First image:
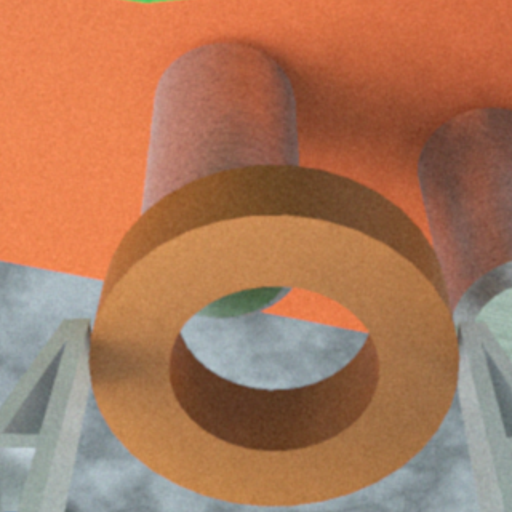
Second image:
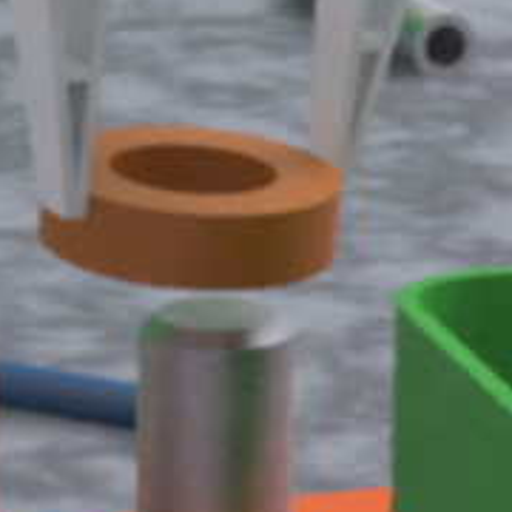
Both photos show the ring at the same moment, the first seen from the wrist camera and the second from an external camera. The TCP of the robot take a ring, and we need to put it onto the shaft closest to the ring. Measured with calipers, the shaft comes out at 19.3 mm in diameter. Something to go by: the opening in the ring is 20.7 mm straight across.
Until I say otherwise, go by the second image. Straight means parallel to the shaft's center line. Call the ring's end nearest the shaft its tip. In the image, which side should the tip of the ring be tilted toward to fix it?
Right

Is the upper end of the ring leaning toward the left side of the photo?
No

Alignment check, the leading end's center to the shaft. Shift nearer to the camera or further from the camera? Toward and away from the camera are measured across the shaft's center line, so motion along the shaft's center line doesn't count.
Further

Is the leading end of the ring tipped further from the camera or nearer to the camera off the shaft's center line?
Further

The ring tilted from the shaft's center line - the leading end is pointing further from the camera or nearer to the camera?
Further

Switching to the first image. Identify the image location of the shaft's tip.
(221, 266)

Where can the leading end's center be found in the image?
(274, 313)

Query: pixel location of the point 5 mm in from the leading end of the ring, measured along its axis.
(274, 342)

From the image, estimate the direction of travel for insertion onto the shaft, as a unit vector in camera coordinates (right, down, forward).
[-0.04, -0.57, 0.82]

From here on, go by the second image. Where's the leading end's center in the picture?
(186, 244)

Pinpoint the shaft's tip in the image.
(216, 312)

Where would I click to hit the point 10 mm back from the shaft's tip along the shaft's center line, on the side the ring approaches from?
(217, 234)

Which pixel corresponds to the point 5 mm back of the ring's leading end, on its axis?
(189, 205)

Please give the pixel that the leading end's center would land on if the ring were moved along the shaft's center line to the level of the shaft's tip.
(185, 322)

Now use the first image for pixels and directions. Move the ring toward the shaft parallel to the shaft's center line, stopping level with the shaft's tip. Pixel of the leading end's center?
(272, 254)
